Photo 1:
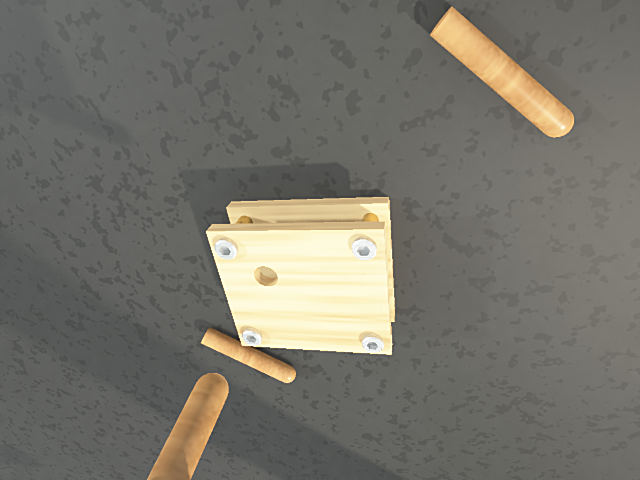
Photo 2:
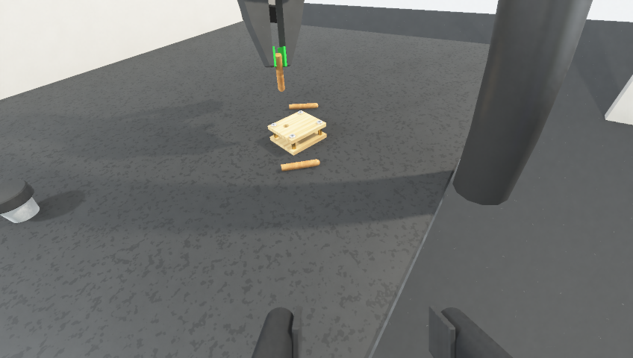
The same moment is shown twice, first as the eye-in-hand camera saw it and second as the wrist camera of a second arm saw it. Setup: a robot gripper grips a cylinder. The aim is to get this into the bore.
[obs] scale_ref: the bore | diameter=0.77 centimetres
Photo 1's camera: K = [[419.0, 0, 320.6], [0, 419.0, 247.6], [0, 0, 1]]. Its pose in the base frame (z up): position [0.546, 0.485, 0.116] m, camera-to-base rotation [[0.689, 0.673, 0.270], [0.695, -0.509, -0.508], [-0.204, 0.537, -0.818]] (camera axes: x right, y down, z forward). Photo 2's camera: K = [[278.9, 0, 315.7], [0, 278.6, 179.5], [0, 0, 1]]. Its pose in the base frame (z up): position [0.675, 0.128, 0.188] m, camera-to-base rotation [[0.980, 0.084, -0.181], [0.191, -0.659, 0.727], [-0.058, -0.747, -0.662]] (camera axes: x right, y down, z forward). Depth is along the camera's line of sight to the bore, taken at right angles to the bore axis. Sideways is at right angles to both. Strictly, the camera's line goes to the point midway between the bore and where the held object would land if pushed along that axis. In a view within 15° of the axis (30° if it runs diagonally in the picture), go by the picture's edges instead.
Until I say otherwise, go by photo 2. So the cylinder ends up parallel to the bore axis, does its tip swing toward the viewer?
yes

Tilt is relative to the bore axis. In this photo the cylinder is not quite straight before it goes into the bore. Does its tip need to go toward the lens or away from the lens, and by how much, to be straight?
Toward the lens, 11°

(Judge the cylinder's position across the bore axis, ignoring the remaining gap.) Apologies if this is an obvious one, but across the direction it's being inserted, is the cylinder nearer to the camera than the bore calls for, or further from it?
further

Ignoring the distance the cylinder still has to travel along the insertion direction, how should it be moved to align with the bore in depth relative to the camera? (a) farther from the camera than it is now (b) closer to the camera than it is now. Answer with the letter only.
b
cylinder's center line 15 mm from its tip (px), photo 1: (185, 443)
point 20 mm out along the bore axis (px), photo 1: (242, 320)

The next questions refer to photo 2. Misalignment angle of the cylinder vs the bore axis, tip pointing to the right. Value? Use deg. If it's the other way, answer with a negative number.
-2

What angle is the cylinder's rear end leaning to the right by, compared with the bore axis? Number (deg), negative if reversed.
+2
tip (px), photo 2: (281, 91)
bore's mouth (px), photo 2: (286, 125)
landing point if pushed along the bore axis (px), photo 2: (286, 123)
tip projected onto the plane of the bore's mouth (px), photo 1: (273, 268)

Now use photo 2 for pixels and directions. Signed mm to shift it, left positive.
1.0 mm

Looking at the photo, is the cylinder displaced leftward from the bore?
No
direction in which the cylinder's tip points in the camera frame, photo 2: [0.00, 0.61, 0.79]
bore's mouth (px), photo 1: (265, 276)
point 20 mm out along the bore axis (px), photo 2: (283, 110)
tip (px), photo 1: (218, 375)
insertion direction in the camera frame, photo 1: [0.20, -0.54, 0.82]
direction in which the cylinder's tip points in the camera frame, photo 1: [0.25, -0.68, 0.69]
